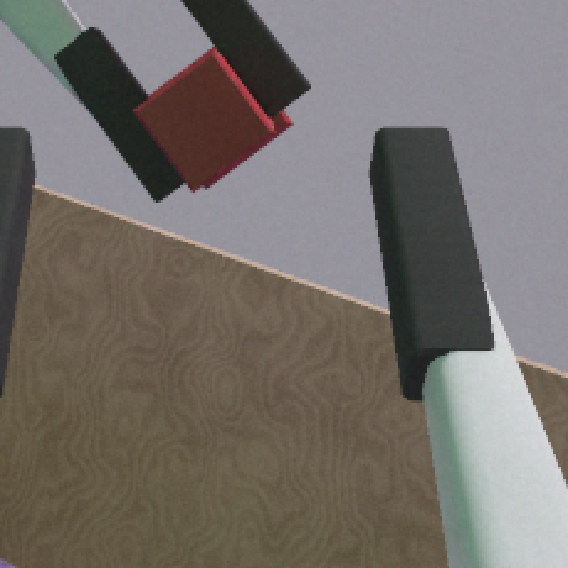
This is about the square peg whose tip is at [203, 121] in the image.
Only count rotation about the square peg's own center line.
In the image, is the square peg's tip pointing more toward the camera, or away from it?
Toward
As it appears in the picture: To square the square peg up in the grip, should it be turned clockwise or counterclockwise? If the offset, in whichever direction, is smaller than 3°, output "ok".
ok
